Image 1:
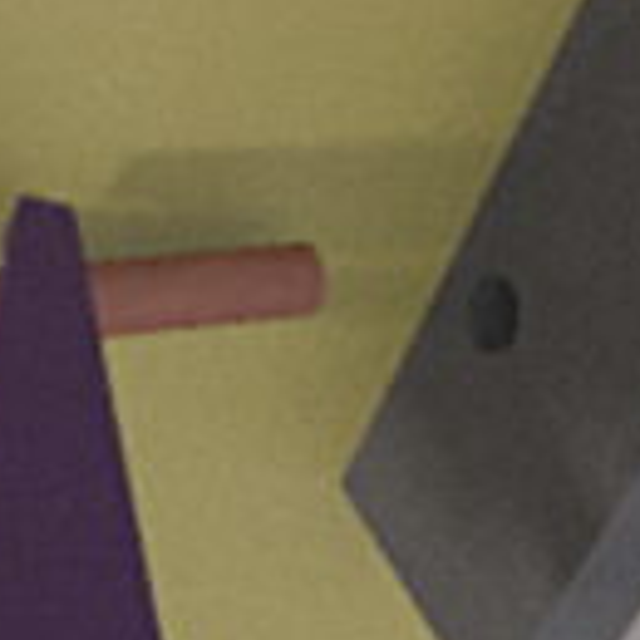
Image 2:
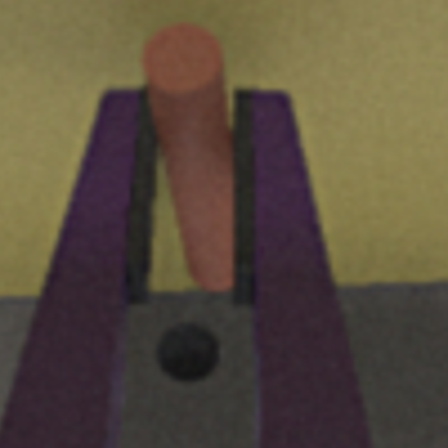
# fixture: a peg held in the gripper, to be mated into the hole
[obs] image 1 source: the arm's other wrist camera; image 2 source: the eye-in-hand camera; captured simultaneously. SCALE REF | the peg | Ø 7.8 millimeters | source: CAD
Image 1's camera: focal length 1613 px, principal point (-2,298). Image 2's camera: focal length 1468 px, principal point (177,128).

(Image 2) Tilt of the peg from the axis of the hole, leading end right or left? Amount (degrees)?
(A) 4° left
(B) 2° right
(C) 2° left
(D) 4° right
D
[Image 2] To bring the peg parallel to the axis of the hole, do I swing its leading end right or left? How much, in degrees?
Left, 4°
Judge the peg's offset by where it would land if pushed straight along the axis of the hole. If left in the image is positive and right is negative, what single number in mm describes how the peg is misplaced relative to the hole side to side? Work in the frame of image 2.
-3.9 mm
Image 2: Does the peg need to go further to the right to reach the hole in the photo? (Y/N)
N
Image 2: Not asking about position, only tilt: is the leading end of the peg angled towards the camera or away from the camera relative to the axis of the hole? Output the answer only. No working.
Away
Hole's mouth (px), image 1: (492,314)
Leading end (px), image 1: (305,279)
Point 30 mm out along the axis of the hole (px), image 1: (257,312)
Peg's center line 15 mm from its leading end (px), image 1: (177,291)
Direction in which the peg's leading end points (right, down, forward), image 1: [0.93, -0.09, 0.37]
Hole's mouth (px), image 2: (188,352)
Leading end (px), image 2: (217,261)
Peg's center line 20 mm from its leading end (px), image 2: (204,189)
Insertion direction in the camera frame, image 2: [0.02, 0.54, 0.84]
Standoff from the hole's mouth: 2.54 cm
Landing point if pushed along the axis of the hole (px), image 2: (216,347)
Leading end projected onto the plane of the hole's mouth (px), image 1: (504,282)
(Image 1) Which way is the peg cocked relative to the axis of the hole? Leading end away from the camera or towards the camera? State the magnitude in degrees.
0°
